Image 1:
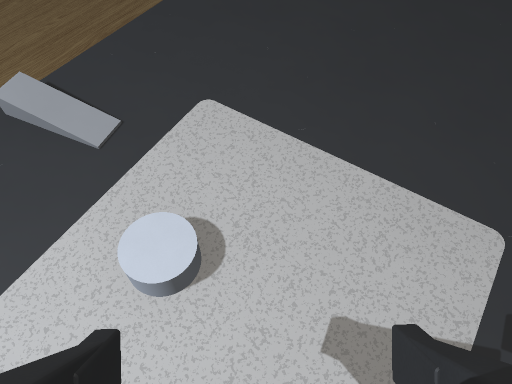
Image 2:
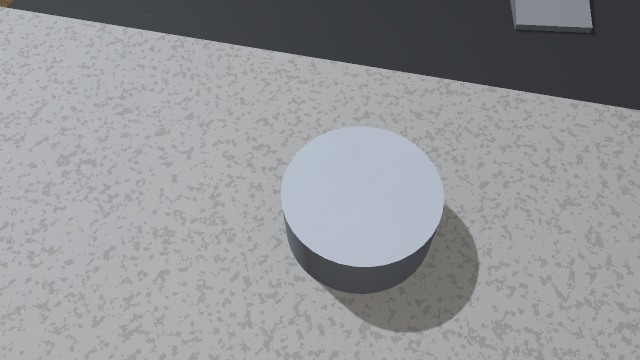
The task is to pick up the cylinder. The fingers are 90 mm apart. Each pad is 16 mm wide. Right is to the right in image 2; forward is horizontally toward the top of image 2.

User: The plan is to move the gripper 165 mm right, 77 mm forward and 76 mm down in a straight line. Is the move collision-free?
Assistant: Yes.
